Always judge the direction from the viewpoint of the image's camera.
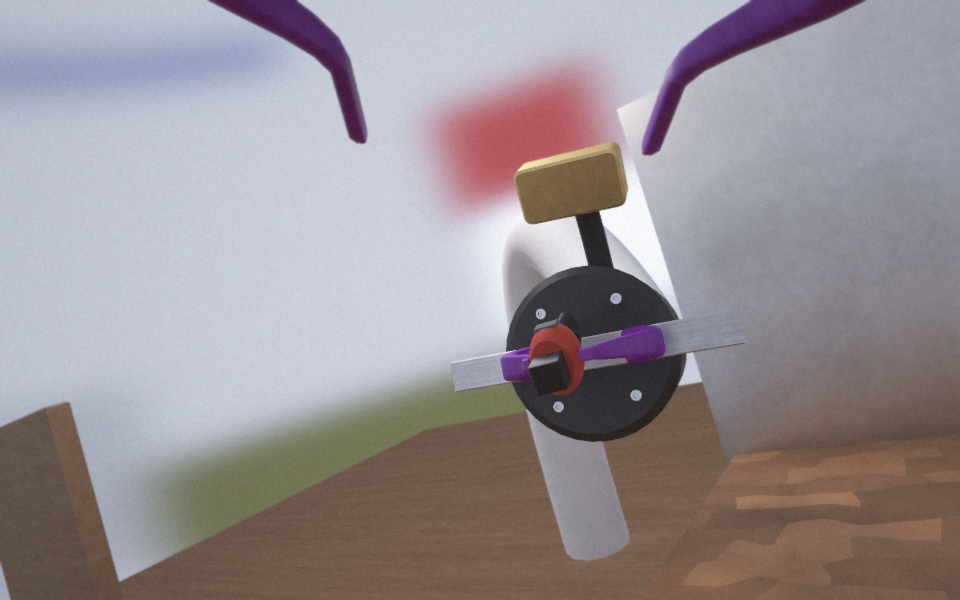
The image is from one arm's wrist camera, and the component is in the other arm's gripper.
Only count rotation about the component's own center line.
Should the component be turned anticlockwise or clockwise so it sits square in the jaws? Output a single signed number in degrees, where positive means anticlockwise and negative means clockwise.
-4
